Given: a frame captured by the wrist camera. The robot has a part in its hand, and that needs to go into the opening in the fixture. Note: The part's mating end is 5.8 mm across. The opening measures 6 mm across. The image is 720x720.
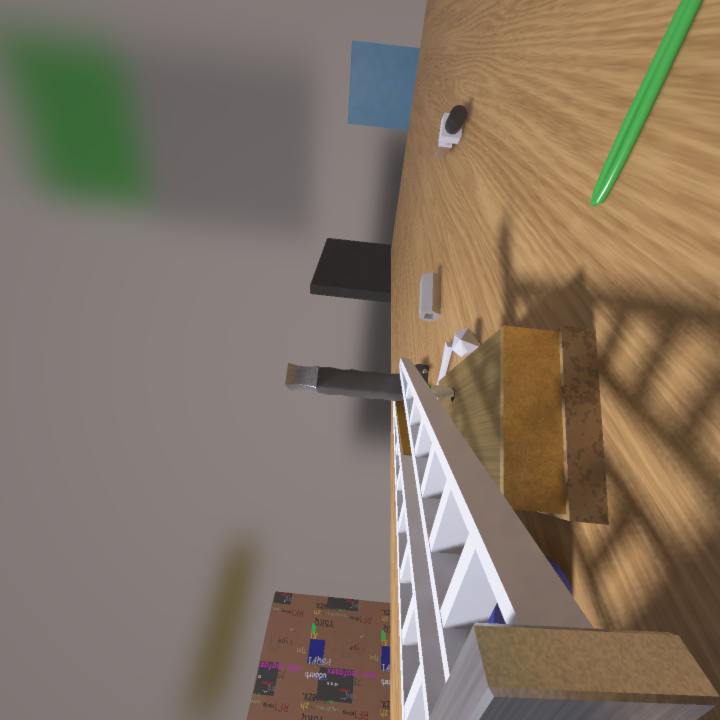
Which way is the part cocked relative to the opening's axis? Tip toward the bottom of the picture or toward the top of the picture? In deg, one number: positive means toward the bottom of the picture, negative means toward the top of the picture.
-0.6

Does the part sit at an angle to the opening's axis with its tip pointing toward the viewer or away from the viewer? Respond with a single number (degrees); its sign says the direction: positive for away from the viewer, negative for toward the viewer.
+0.3

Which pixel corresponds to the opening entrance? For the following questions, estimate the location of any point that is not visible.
(452, 394)

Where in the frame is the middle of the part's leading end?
(453, 393)

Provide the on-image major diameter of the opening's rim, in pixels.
13

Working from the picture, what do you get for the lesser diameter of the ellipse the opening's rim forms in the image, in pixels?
4

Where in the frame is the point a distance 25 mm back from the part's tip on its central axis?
(398, 387)

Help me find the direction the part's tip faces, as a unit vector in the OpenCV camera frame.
[1.00, 0.10, 0.01]

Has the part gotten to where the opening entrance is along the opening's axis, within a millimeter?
Yes

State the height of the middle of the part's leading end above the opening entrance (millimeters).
0.2

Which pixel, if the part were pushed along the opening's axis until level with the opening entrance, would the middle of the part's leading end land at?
(453, 393)

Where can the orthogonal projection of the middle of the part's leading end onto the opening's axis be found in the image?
(452, 394)
